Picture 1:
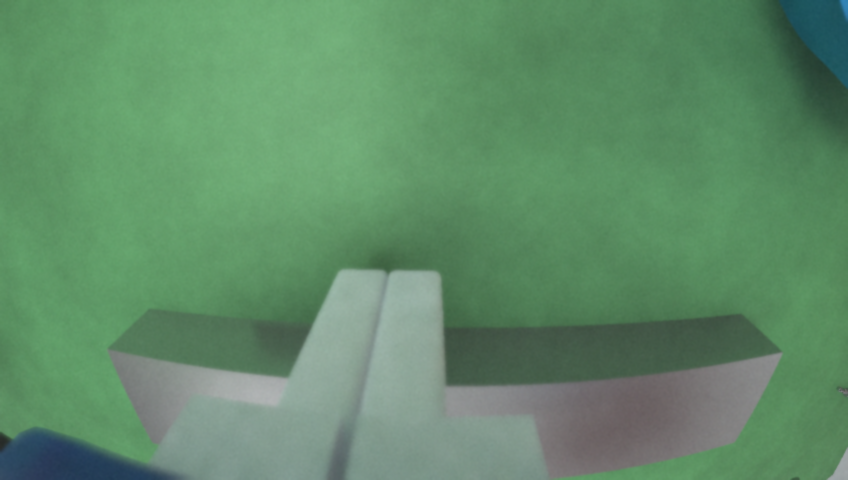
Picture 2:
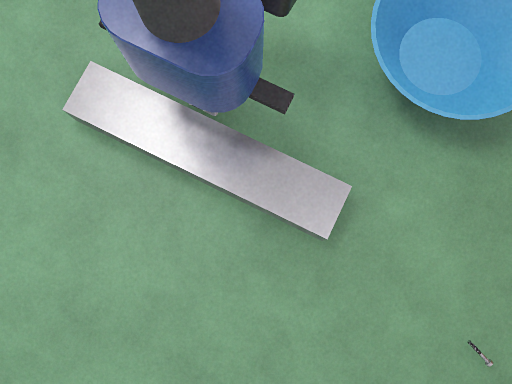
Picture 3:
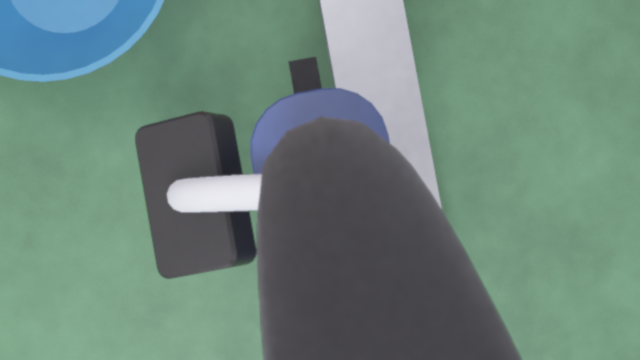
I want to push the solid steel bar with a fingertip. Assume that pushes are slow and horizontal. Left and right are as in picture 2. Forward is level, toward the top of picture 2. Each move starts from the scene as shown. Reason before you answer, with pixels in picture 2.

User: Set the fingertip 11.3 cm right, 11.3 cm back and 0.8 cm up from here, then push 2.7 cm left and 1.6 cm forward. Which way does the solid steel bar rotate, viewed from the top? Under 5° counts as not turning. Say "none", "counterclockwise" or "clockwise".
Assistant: Center of mass: [207, 151]
Path: [354, 240] to [318, 218]
Looking along the push, its line passes 0.2 cm left of the center of mass.
That leaves almost no lever to turn it.
Answer: none

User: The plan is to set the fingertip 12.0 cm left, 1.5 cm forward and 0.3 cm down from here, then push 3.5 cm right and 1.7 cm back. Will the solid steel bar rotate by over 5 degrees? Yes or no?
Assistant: Center of mass: [207, 151]
Path: [60, 82] to [102, 103]
Looking along the push, its line passes 0.1 cm right of the center of mass.
That leaves almost no lever to turn it.
Answer: No
